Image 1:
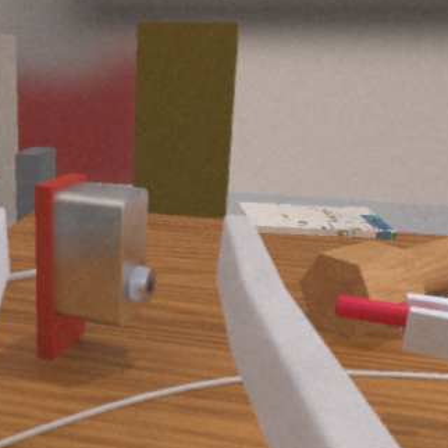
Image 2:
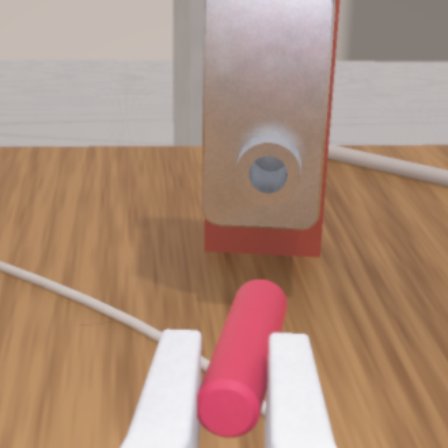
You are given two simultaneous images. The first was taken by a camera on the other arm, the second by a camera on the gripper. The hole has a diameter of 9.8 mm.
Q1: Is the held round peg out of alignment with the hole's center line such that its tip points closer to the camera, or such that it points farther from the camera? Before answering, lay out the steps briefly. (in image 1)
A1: If it were straight, the held round peg would be seen about 88° from end-on
It's seen about 83° from end-on
Its tail end leans 88 - 83 = 5° closer to the camera, so its tip points farther from the camera
Answer: farther
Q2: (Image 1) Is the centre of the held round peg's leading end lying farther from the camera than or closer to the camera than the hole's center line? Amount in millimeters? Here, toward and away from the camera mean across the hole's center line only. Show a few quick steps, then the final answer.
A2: Image 1: tip at (336, 305), hole at (150, 285)
Image 2: tip at (261, 302), hole at (268, 174)
Let g be the gap along the axis, d the offset away from image 1's camera, and s the offset downward in image 1
s ≈ -4.6 mm
In image 1 it looks 78.8 mm out along the axis: 0.95 g + 0.31 d = 78.8
In image 2 it looks 1.6 mm across the axis (right is positive): 0.96 d - 0.29 s = 1.6
Solving: g = 82.9 mm, d = 0.3 mm
Answer: 0.3 mm farther
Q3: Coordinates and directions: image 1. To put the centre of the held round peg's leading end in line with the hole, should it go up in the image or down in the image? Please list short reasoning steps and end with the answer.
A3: Tip at (336, 305), hole at (150, 285)
Gap along the axis ≈ 82.8 mm
Pushed straight in, it lands at (152, 276)
Its miss has a component of 9.8 px up in the image
Scale that way ≈ 2.11 px/mm
Offset = 9.8 / 2.11 = 4.6 mm
Answer: down
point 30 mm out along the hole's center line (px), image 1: (212, 296)
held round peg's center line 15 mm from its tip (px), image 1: (375, 311)
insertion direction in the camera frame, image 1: [-0.92, -0.12, 0.38]
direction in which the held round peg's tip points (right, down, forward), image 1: [-0.88, -0.10, 0.46]
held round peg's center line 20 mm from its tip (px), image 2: (245, 353)
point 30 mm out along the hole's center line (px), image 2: (262, 216)
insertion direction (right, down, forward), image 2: [0.07, -0.48, 0.87]
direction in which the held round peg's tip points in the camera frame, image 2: [0.15, -0.44, 0.89]
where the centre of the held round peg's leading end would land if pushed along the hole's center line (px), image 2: (276, 158)
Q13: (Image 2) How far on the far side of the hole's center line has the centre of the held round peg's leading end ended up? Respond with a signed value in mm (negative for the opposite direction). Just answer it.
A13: -4.3
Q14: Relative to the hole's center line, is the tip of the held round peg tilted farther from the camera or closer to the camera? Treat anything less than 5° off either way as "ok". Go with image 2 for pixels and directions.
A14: ok
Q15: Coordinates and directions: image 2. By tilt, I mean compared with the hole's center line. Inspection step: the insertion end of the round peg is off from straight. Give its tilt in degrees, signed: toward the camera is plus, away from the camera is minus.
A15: -2°
